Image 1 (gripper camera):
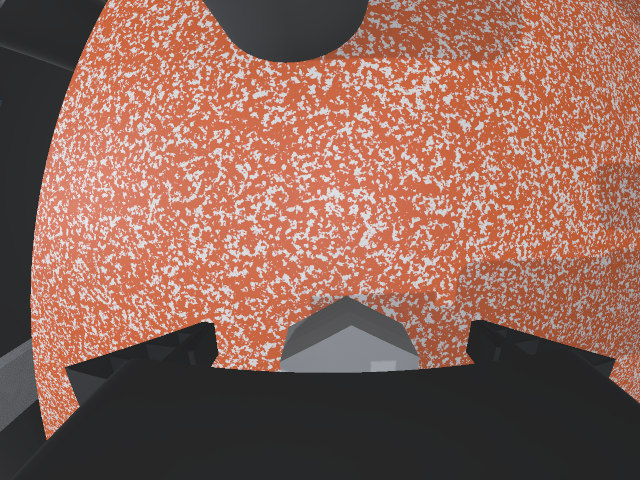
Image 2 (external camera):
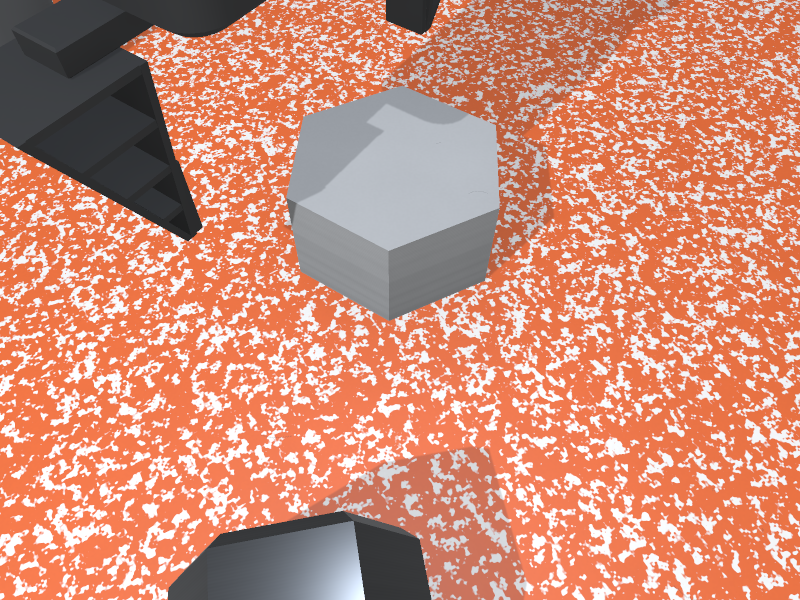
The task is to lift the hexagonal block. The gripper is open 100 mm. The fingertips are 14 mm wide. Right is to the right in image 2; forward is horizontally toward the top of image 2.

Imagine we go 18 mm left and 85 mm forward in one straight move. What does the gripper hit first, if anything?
Nothing
